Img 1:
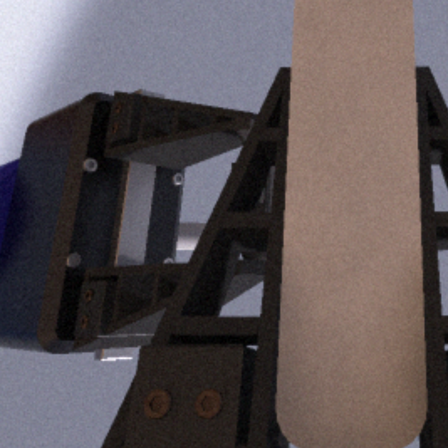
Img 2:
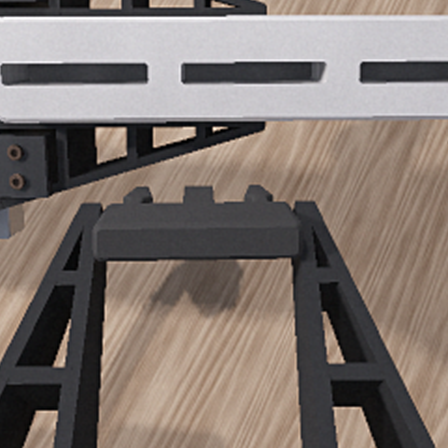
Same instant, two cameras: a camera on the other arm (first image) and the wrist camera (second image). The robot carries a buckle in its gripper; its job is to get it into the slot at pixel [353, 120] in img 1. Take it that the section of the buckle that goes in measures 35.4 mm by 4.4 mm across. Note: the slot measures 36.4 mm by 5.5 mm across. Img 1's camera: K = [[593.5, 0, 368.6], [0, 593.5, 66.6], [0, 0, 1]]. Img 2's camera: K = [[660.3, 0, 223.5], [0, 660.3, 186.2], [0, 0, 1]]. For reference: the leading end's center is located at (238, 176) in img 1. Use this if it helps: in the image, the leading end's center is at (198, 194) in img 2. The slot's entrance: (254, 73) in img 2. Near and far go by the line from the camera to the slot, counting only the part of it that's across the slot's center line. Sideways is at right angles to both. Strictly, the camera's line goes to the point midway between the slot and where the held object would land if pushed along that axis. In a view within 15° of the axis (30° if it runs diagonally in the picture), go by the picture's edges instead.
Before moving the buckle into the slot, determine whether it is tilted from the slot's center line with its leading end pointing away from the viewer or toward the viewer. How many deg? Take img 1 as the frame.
0°
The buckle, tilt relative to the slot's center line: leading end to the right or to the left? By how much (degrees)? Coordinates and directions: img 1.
1° left
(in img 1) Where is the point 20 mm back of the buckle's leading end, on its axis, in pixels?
(253, 188)
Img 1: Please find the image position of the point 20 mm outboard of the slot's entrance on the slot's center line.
(355, 138)
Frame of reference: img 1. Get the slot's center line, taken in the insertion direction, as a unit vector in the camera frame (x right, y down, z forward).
[0.00, -0.36, -0.93]
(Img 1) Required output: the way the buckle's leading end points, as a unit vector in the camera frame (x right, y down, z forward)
[-0.01, -0.35, -0.94]
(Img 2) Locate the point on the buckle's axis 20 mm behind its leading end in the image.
(198, 212)
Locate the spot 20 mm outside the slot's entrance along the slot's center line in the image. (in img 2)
(260, 76)
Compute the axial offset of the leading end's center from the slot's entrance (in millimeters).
3.1
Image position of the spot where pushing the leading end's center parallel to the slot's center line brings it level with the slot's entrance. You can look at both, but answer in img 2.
(198, 191)
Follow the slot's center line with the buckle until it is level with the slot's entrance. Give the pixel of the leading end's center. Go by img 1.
(236, 173)
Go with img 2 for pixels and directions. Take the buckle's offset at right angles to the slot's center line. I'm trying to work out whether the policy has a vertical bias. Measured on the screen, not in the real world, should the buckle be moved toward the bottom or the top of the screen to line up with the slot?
Top
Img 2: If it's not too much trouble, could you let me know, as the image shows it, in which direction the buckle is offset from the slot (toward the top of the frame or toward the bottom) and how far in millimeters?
Toward the bottom of the frame, 30.0 mm
